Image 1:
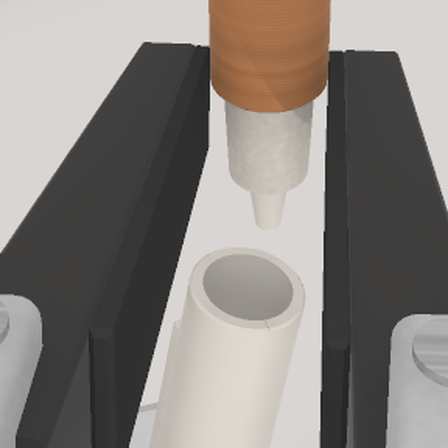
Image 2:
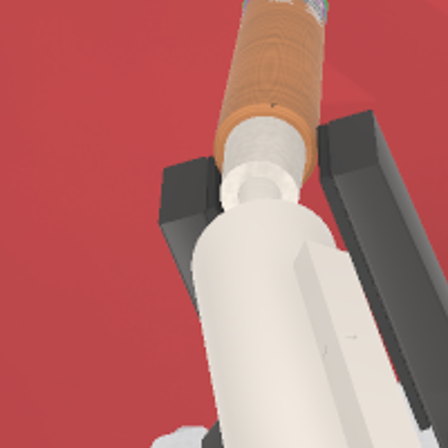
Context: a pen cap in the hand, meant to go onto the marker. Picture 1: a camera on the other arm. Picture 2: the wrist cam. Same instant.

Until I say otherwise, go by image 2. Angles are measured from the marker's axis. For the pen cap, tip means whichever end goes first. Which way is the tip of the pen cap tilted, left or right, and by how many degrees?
Left, 11 degrees

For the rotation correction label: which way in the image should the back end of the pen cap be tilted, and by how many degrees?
Left, 11°

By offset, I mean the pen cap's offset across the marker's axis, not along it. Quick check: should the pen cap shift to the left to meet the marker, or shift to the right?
It should shift to the left.

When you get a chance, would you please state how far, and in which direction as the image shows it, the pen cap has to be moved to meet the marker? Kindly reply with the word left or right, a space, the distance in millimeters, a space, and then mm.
left 1.3 mm

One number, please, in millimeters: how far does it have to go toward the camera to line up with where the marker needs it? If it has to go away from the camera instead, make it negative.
-2.7 mm

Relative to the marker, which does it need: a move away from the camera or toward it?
away

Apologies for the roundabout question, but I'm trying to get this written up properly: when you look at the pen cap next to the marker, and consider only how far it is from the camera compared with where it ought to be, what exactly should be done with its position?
Move it farther from the camera
